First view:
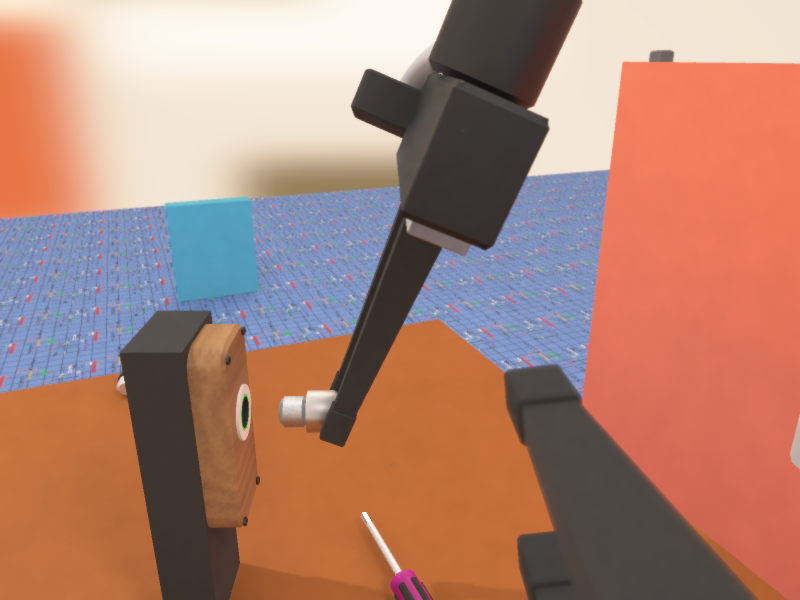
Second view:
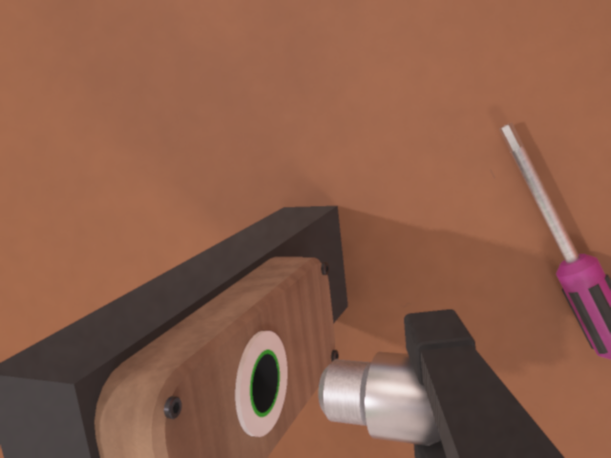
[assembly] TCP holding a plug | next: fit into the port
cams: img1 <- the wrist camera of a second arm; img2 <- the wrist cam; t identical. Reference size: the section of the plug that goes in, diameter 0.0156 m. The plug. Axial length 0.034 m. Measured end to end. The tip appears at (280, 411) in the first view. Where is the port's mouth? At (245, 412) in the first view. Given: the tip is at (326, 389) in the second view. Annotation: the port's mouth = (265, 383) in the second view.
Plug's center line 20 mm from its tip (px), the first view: (319, 411)
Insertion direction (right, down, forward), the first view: [-1.00, 0.01, -0.02]
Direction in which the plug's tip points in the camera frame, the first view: [-1.00, 0.01, -0.02]
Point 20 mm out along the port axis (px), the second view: (334, 389)
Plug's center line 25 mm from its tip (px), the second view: (421, 398)
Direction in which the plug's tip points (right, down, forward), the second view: [-0.92, 0.01, 0.40]
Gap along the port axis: 18 mm
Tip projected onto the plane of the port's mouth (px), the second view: (265, 382)
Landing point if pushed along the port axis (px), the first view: (245, 412)
